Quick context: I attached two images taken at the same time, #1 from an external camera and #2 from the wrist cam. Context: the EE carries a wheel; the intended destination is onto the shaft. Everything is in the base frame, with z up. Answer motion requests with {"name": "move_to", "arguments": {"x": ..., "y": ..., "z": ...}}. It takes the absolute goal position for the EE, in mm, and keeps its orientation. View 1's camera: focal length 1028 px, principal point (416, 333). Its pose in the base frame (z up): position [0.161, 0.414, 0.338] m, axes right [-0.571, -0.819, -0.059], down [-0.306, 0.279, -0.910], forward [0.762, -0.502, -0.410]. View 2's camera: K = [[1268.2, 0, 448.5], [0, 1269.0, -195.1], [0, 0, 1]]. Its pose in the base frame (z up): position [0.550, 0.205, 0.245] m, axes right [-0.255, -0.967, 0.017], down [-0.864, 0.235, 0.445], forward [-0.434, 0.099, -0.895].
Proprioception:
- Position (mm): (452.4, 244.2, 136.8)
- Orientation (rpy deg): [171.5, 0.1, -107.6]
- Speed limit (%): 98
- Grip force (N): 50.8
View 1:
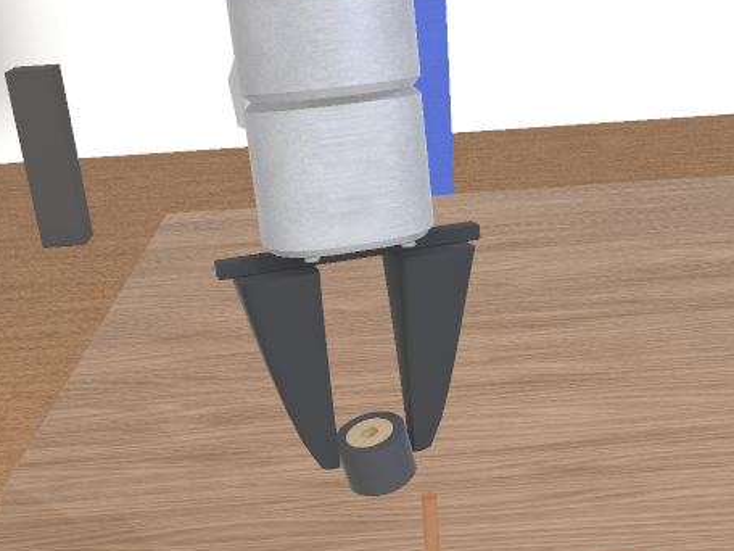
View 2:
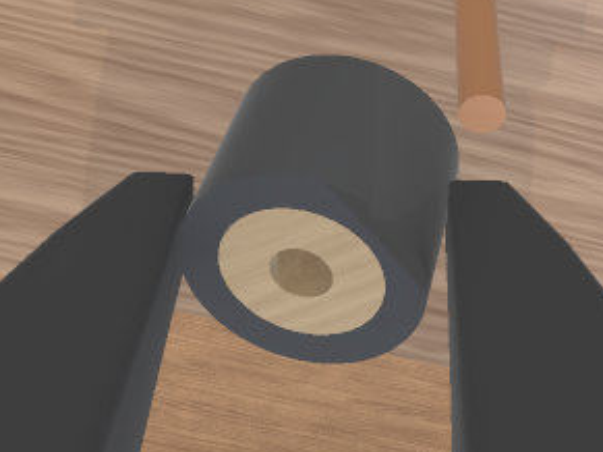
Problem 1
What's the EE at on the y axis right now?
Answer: 244.2 mm
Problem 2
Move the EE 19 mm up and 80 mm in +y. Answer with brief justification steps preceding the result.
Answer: Now at (452.4, 244.2, 136.8)
Move by (0.0, 80.0, 19.0)
x: 452.4 + 0.0 = 452.4
y: 244.2 + 80.0 = 324.2
z: 136.8 + 19.0 = 155.8
Final answer: {"name": "move_to", "arguments": {"x": 452.4, "y": 324.2, "z": 155.8}}
